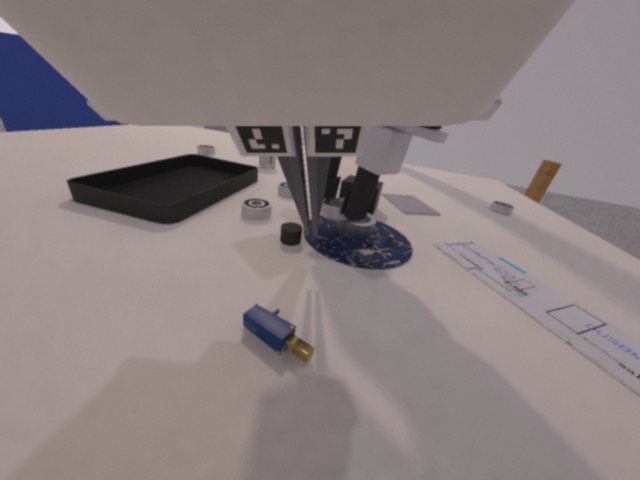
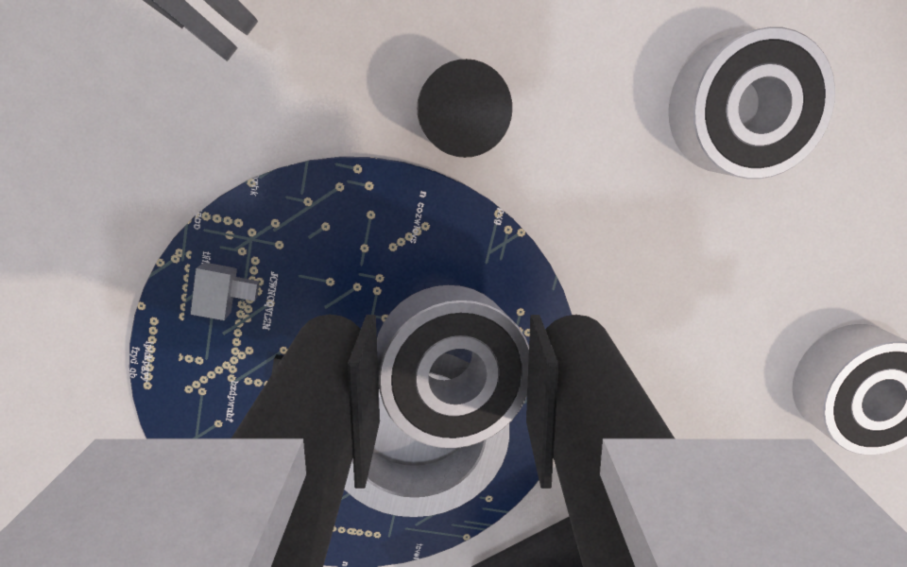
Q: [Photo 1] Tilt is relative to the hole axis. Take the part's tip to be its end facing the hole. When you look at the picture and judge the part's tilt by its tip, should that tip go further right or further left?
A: The tip should go further left.

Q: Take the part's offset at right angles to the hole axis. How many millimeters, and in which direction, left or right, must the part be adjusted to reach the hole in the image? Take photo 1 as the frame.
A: 17.2 mm, right

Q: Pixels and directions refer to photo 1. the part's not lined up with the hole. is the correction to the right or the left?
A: to the right

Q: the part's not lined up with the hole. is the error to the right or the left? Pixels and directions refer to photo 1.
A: to the left

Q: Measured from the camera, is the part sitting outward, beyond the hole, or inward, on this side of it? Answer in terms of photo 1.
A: Inward

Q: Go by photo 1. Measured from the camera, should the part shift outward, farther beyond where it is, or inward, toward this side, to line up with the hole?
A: Outward

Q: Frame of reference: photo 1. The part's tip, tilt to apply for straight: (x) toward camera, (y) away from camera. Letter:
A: y
